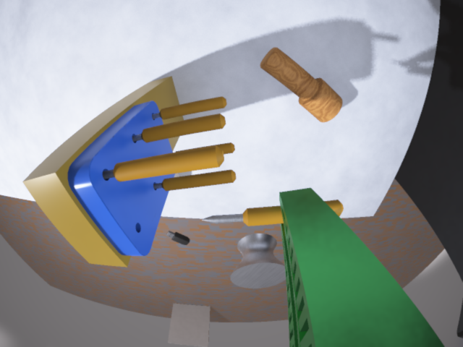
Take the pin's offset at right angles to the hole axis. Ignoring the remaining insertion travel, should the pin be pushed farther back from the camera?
Yes.
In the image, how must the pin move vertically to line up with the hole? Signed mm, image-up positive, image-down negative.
-2 mm
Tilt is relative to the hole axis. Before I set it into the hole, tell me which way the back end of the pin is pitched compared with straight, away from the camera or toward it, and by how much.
Away from the camera by 3°
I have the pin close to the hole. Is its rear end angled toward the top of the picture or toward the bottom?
Bottom
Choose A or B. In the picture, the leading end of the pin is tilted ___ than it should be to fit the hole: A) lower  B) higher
B
